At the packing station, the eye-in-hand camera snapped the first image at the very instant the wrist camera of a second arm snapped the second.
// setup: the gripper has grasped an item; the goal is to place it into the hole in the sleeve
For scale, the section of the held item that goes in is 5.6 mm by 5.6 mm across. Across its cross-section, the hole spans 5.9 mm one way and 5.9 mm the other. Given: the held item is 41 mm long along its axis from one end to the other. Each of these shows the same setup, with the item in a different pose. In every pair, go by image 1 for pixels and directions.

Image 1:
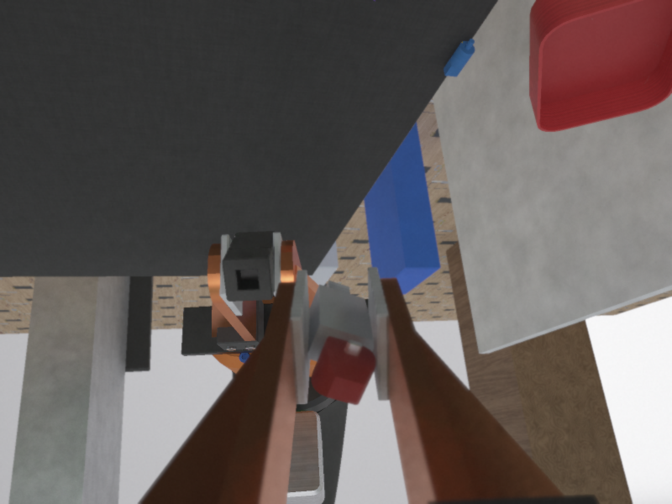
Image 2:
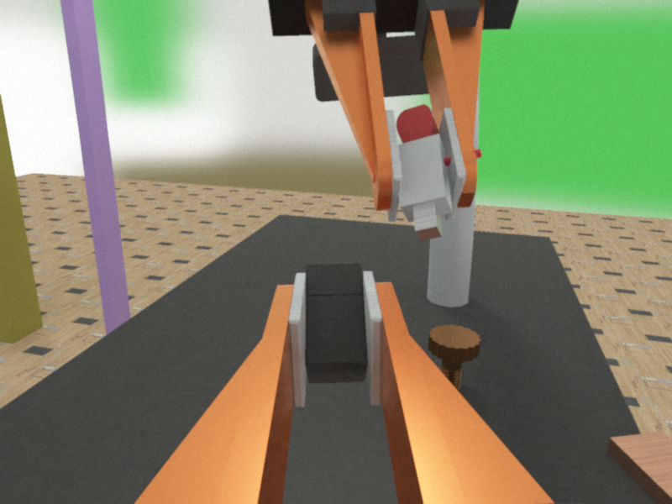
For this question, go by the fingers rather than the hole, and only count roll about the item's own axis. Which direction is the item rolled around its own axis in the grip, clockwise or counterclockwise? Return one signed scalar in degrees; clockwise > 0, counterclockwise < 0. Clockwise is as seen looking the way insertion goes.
23
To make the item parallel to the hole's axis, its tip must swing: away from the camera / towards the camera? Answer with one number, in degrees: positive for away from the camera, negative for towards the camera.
1

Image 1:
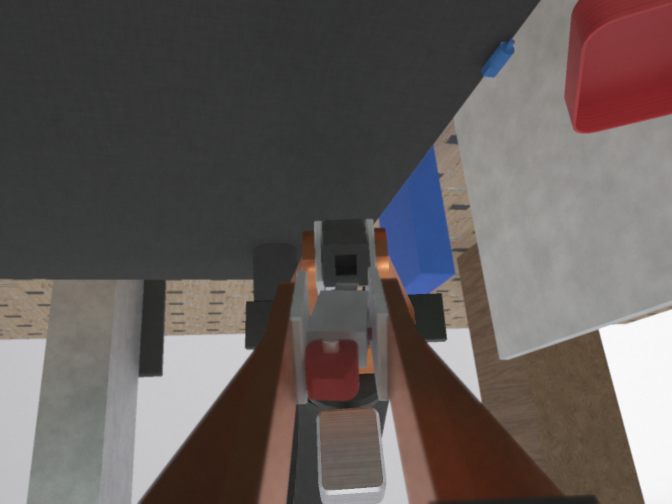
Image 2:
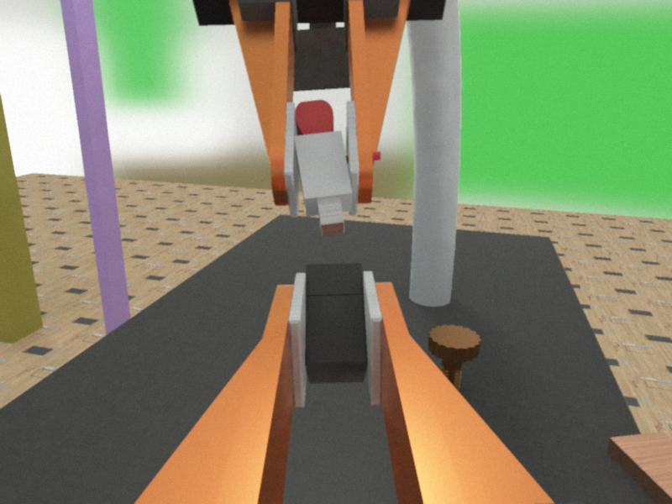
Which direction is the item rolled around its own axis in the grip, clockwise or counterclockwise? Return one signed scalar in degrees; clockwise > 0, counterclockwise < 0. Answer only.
0
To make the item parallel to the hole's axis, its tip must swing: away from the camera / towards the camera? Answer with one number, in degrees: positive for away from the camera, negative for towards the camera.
2

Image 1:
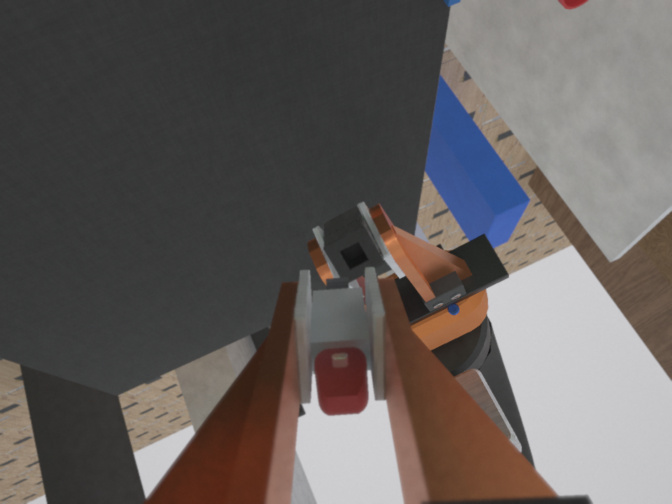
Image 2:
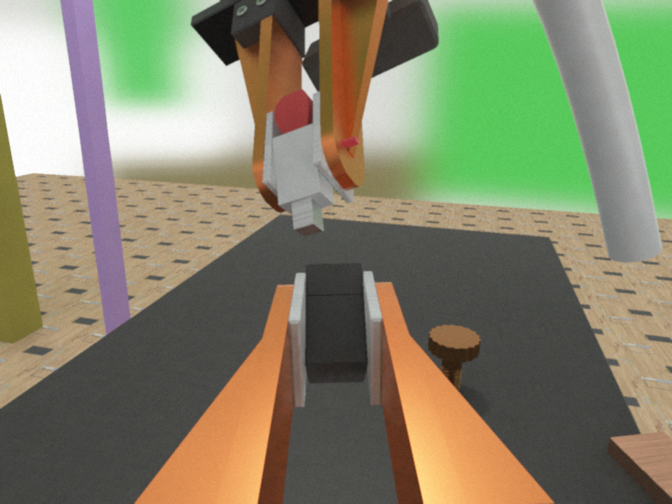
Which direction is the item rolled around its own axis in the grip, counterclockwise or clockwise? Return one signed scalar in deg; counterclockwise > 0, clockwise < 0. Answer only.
2
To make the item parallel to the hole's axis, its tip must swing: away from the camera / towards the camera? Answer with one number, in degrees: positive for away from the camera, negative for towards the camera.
10
